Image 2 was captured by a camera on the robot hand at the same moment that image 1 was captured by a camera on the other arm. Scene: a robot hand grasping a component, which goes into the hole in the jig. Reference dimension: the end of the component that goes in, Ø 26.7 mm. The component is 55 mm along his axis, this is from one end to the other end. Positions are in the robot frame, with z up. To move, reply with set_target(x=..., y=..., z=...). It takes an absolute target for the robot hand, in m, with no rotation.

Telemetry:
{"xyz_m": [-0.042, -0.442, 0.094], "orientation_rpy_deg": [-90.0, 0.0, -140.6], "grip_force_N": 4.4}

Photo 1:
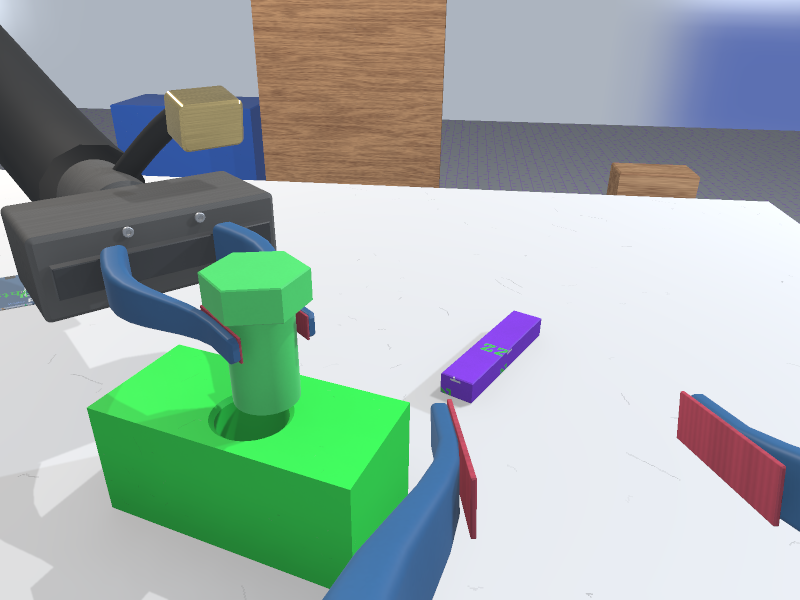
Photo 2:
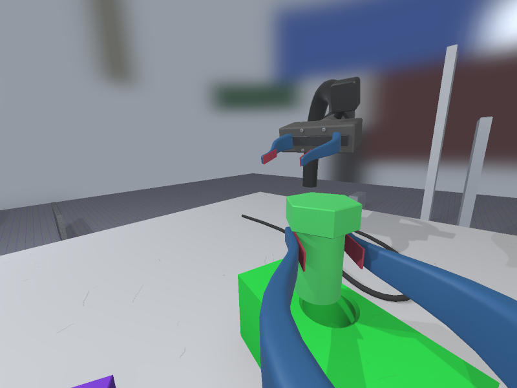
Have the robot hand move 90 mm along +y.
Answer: set_target(x=-0.042, y=-0.352, z=0.094)

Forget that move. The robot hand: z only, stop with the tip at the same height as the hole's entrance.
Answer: set_target(x=-0.042, y=-0.442, z=0.086)
